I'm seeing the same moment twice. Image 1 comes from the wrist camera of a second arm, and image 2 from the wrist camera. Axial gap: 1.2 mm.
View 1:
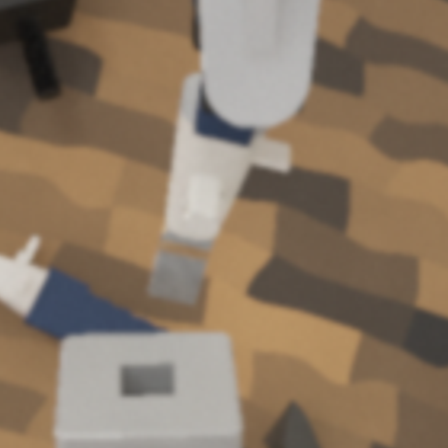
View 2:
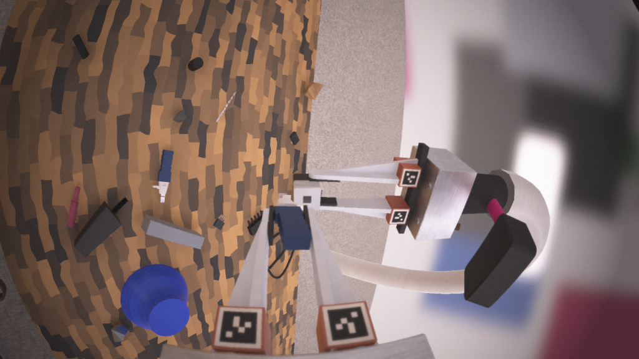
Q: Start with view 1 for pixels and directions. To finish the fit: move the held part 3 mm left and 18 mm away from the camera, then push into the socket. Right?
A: No. That move goes the wrong way. Swing the held part's tail end 13° left and 7° away from the camera, pivoting on its leading end. Turn it 6° counterclockwise, as seen from its tail end. Move the held part 3 mm left and 18 mm towards the camera. Then slide it straight in.
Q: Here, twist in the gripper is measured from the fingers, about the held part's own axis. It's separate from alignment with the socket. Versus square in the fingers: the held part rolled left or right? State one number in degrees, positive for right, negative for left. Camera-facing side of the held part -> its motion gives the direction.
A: -5
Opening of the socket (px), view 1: [147, 379]
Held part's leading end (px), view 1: [172, 287]
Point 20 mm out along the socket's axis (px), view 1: [144, 219]
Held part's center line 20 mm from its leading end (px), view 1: [211, 151]
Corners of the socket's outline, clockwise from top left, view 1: [119, 364], [174, 363], [176, 395], [119, 396]
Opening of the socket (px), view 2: [307, 199]
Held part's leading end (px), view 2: [282, 196]
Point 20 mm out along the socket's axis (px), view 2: [309, 215]
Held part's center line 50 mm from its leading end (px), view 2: [292, 228]
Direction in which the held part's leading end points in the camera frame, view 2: [-0.24, -0.29, 0.92]
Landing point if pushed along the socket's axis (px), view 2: [282, 196]
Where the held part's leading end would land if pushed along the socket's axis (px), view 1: [173, 295]
